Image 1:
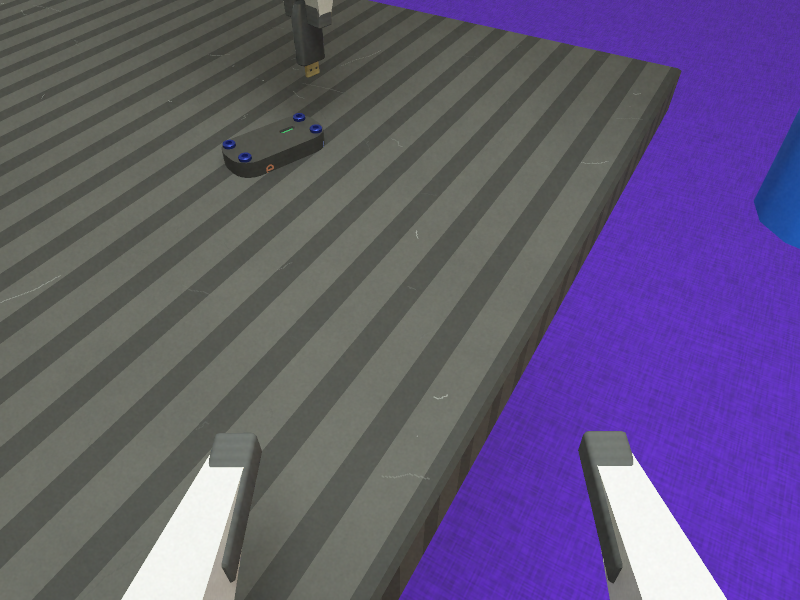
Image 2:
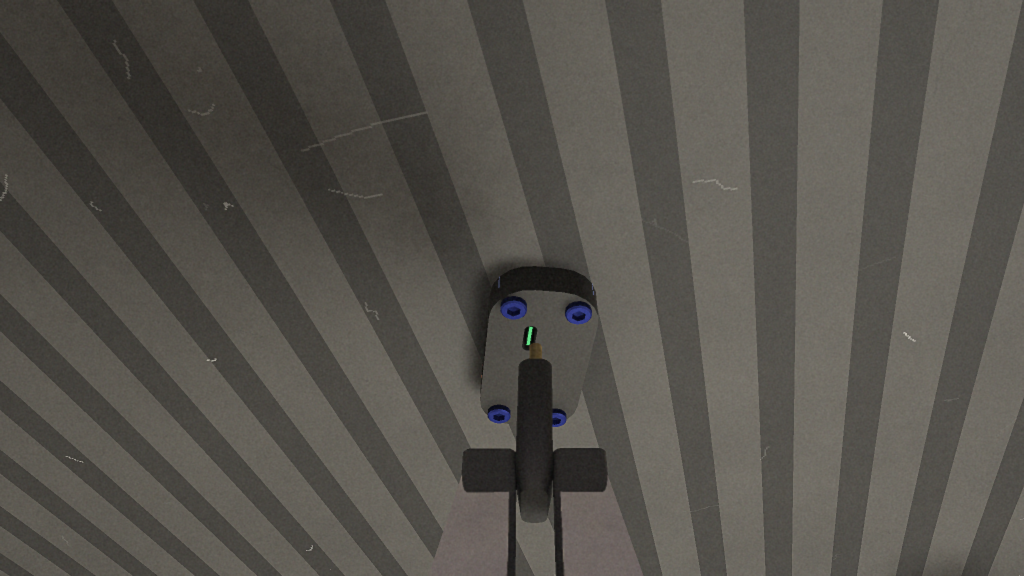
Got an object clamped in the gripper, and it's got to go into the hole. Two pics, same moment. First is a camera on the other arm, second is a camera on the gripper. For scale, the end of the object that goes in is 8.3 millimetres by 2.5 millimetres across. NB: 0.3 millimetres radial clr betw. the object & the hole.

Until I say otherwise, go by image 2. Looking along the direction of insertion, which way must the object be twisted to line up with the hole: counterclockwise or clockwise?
clockwise
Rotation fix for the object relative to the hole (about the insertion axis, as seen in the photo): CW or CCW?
CW
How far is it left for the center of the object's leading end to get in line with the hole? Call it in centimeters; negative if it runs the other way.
0.1
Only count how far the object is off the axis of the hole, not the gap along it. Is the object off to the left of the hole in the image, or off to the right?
It's off to the right.
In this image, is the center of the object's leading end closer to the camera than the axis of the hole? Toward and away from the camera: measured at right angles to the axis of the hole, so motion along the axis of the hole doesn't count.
Yes
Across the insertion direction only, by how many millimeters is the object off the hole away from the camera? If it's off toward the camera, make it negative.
-19 mm
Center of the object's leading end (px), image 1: [312, 74]
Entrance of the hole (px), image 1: [286, 129]
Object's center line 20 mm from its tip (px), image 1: [308, 33]
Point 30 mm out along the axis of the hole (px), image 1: [278, 72]
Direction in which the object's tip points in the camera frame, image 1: [0.00, 0.71, 0.70]
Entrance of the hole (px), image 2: [529, 338]
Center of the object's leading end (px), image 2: [535, 355]
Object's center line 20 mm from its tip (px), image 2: [534, 436]
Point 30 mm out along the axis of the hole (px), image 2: [530, 441]
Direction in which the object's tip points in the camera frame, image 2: [0.03, -0.68, 0.73]
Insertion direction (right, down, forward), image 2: [0.01, -0.69, 0.72]
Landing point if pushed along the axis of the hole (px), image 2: [534, 280]
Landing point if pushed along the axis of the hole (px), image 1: [317, 116]
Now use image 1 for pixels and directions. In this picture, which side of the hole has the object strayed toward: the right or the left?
It has strayed toward the right.
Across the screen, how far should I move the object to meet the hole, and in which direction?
16 mm to the left
